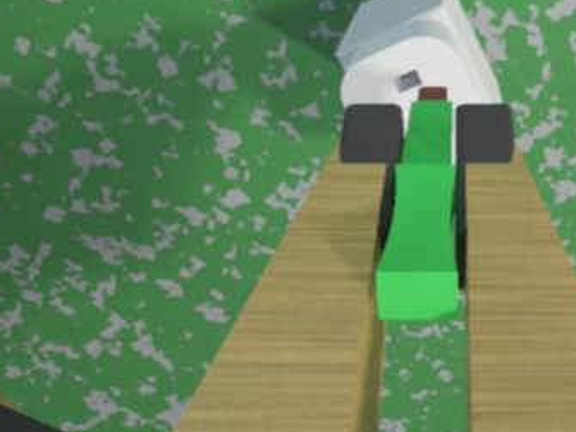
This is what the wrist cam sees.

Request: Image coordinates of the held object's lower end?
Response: (433, 91)

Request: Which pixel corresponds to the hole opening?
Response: (407, 81)

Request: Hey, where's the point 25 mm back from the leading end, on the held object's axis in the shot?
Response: (428, 153)

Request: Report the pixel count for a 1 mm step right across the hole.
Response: 4.2

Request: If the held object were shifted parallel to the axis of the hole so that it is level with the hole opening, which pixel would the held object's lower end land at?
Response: (434, 69)

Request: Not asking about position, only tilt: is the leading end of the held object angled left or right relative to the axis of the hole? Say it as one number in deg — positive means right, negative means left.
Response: +1

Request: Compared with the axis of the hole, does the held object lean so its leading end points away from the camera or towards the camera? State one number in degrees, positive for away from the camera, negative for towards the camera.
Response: -1

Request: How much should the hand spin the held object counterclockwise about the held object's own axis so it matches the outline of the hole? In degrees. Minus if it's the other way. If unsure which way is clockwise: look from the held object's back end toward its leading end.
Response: +25

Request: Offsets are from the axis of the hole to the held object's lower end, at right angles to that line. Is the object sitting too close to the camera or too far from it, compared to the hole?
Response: Too close
